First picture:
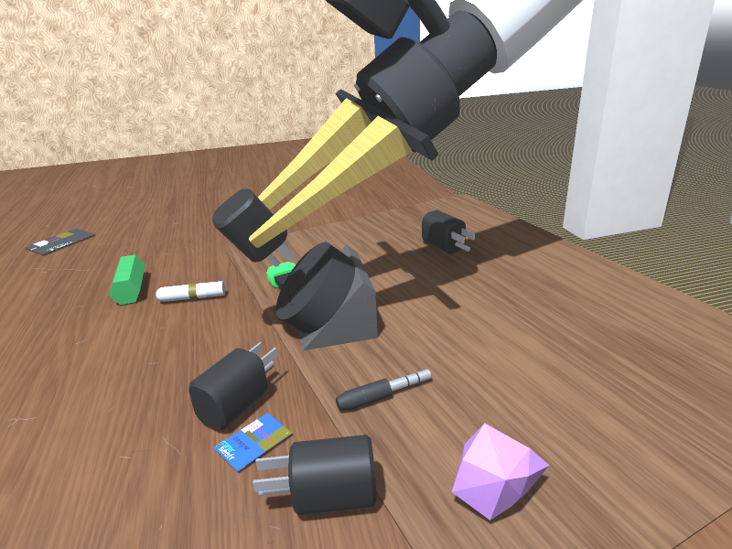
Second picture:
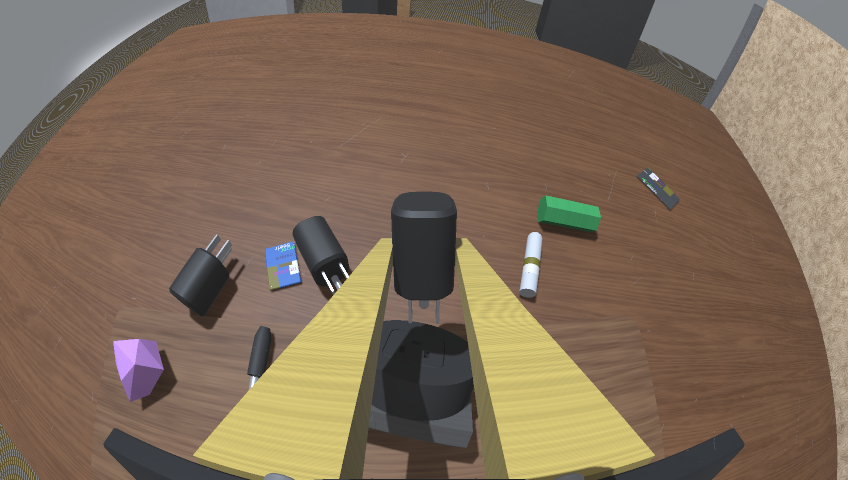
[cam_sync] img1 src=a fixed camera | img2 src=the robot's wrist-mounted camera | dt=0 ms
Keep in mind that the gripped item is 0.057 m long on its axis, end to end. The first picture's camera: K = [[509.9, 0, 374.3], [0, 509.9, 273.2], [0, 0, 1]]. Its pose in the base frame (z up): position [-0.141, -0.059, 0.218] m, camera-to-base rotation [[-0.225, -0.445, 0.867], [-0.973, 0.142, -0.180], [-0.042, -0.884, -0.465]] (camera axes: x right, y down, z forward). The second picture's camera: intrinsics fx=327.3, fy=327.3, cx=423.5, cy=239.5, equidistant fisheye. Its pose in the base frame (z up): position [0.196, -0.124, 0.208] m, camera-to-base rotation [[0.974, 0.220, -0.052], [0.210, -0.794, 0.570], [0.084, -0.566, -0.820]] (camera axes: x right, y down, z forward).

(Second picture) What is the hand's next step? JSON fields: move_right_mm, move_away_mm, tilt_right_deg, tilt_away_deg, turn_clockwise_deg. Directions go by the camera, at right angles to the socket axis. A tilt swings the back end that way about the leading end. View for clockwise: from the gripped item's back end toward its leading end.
{"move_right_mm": -0.2, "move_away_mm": 5.7, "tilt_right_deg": 11, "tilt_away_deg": 14, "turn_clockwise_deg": 7}
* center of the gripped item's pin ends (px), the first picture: (284, 259)
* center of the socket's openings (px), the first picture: (303, 281)
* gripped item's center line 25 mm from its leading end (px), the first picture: (262, 237)
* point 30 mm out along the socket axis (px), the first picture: (270, 259)
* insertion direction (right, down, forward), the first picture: [0.72, 0.52, 0.45]
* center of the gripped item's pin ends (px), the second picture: (423, 313)
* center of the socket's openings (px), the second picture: (415, 347)
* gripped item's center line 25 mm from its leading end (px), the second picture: (423, 268)
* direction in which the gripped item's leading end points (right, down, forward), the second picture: [0.00, 0.92, 0.39]
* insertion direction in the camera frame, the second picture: [-0.21, 0.96, 0.17]
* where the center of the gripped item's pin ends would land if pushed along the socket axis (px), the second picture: (414, 352)
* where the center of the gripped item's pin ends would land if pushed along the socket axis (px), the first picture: (308, 275)
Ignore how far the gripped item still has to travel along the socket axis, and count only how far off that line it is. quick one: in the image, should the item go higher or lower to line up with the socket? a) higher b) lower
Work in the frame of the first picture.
b
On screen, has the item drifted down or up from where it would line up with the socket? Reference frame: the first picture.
Up
